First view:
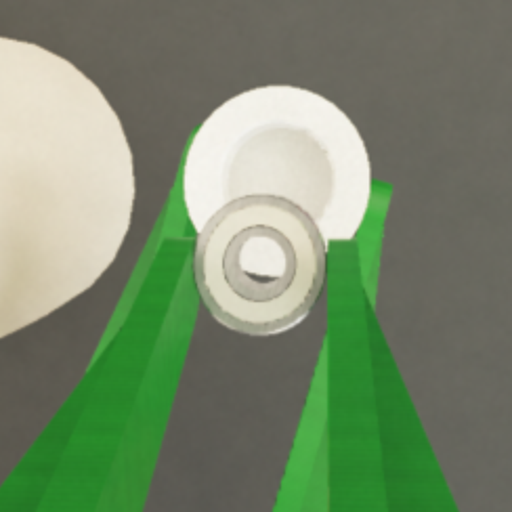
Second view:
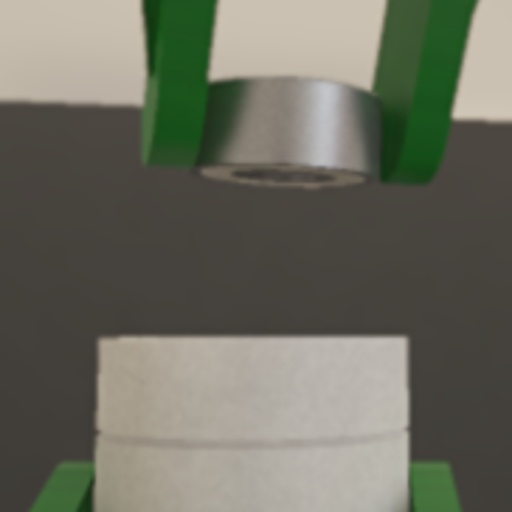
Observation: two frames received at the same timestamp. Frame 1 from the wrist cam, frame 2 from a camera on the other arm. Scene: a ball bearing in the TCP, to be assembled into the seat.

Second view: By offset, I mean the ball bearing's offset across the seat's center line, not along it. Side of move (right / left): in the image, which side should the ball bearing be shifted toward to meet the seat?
Left

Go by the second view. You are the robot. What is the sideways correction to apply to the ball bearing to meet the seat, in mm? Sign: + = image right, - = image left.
-2.6 mm

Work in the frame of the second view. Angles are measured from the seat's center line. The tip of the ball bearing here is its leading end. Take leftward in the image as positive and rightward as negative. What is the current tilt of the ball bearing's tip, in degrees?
2°

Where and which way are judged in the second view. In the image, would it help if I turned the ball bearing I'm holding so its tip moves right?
Yes

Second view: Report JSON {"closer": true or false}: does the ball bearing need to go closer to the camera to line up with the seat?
{"closer": false}

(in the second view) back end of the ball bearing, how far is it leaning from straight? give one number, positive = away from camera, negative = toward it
-2°

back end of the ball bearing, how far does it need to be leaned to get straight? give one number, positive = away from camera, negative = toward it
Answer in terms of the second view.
+2°

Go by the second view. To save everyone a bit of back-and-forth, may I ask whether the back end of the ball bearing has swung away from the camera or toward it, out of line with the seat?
Toward
